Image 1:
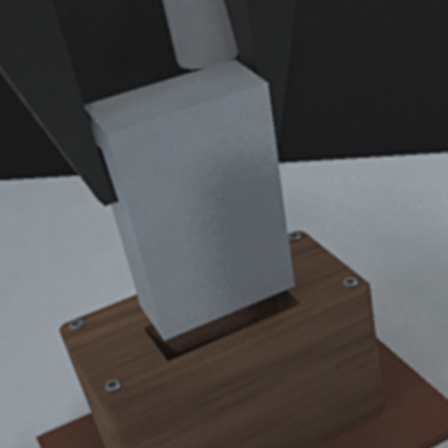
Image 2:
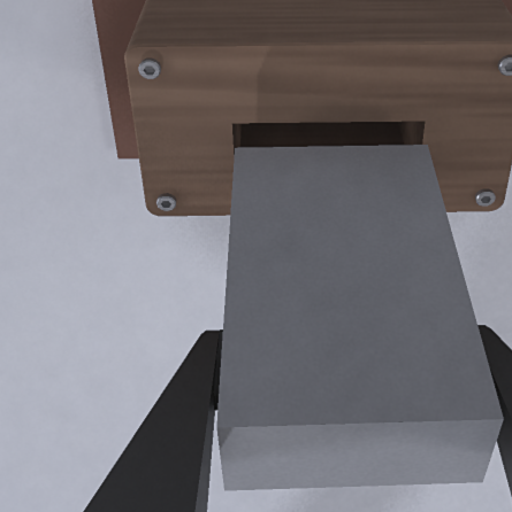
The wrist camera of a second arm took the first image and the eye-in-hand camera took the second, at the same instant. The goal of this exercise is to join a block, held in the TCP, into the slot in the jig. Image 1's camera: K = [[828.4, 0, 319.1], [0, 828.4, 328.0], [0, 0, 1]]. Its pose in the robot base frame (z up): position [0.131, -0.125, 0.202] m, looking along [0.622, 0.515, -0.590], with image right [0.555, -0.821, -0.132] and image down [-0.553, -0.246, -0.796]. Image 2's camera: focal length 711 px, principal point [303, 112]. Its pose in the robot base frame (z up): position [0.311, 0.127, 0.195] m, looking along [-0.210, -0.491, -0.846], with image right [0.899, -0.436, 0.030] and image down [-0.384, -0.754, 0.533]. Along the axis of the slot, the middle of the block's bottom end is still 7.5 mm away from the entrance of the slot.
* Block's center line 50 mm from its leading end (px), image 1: [186, 147]
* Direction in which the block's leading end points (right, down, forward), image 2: [-0.04, -0.60, 0.80]
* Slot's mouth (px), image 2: [327, 159]

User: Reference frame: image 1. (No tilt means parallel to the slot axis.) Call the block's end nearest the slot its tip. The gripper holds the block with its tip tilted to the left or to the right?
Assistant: The tip is tilted to the left.

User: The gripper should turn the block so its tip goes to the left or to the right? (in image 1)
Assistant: So the tip goes to the right.
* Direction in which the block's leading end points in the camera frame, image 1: [0.09, 0.76, 0.65]
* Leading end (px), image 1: [217, 296]
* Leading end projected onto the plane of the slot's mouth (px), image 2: [328, 159]

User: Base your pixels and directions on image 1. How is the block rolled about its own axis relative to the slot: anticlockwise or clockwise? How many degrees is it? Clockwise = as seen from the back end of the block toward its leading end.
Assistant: 0°
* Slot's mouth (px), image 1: [222, 315]
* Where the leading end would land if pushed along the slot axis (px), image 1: [222, 315]
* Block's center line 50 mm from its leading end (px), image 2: [349, 371]
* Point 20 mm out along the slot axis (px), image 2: [333, 213]
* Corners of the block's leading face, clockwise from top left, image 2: [234, 147], [427, 144], [418, 207], [238, 210]

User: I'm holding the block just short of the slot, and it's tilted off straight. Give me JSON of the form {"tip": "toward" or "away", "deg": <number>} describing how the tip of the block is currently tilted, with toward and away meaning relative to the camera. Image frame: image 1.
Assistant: {"tip": "away", "deg": 4}
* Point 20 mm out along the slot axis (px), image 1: [208, 261]
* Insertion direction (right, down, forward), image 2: [-0.03, -0.53, 0.85]
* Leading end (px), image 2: [330, 178]
